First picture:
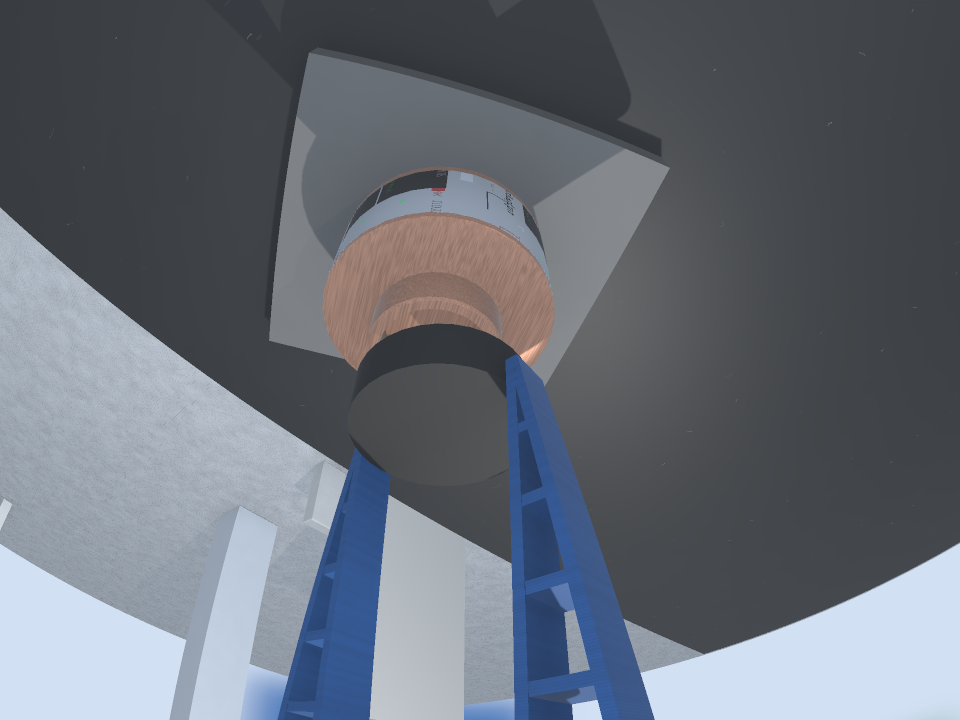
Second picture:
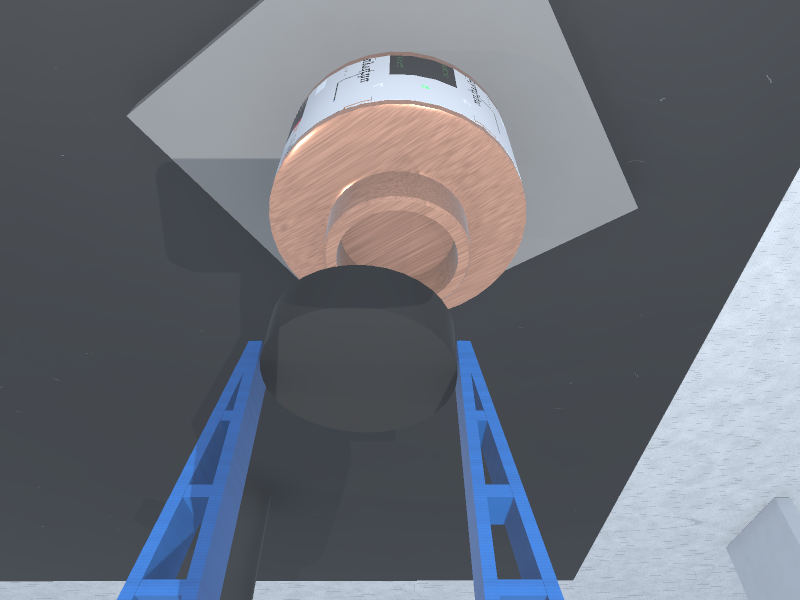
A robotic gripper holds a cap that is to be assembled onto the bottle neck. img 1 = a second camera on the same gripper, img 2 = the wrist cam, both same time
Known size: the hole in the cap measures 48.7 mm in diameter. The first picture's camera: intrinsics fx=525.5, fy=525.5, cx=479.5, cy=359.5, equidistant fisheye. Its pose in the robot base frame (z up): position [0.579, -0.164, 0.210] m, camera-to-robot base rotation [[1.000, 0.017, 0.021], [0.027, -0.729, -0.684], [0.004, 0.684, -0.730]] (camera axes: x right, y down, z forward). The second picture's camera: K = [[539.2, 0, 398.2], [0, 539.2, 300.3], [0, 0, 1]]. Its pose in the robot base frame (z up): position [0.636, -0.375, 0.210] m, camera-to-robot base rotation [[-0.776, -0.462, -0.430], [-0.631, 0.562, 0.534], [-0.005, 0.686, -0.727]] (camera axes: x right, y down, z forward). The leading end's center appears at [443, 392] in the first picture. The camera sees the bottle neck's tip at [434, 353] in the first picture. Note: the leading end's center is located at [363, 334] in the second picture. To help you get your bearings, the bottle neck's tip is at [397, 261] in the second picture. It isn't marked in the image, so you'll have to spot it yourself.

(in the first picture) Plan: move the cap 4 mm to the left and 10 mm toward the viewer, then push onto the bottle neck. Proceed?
Not yet. That move goes the wrong way. Shift the cap 4 mm to the left and 10 mm away from the viewer. Then guide it straight on.
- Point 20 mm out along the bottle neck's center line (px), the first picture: [430, 395]
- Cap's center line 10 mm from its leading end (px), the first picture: [442, 417]
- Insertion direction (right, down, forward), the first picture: [0.00, -0.68, 0.73]
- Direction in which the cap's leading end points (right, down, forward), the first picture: [-0.02, -0.67, 0.74]
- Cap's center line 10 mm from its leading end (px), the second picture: [360, 360]
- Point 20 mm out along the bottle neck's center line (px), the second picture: [396, 304]
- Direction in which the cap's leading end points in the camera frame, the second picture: [0.03, -0.69, 0.73]
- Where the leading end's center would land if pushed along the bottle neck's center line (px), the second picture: [367, 272]
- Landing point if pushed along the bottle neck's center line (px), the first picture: [447, 332]
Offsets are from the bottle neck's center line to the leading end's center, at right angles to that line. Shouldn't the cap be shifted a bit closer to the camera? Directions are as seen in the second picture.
Yes
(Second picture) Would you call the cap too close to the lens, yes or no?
No
